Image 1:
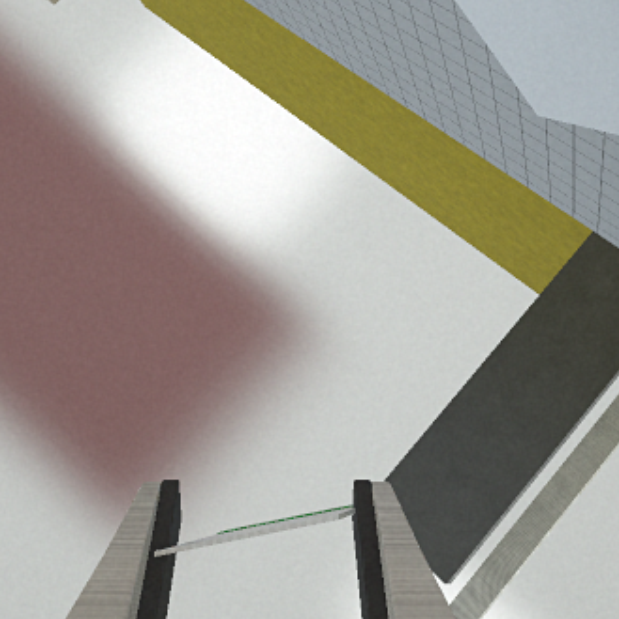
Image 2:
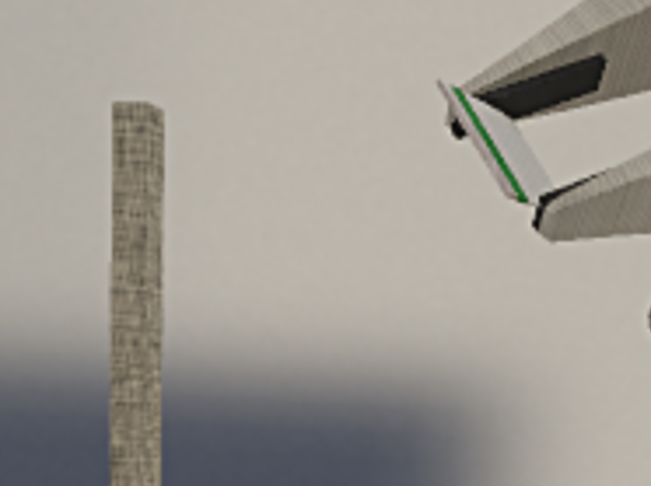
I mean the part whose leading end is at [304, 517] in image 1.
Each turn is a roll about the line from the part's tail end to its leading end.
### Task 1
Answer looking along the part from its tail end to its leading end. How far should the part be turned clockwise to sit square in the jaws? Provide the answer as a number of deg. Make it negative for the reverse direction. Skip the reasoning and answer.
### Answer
+11
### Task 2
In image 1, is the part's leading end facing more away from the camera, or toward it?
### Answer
away
